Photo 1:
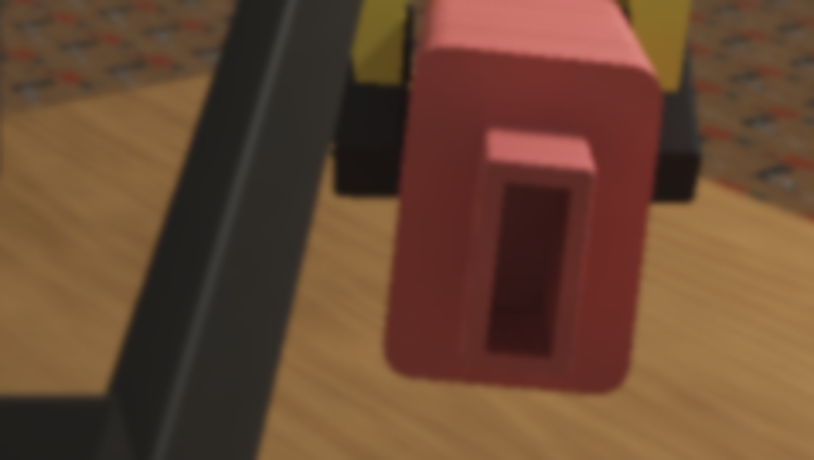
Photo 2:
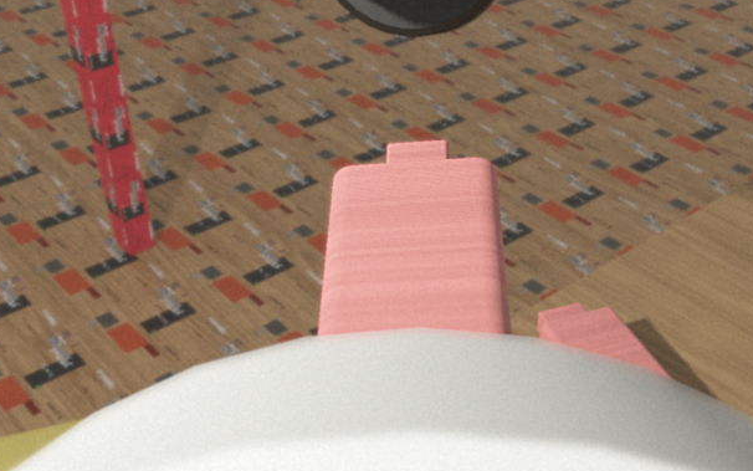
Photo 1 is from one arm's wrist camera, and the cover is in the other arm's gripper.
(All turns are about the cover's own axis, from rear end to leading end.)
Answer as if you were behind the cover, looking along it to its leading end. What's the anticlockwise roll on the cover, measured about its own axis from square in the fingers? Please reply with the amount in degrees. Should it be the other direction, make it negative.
5

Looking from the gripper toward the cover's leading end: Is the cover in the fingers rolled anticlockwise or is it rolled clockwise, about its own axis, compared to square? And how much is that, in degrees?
5 degrees anticlockwise

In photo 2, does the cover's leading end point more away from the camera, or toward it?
away

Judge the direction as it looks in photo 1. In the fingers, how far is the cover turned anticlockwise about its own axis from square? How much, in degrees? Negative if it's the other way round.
-5
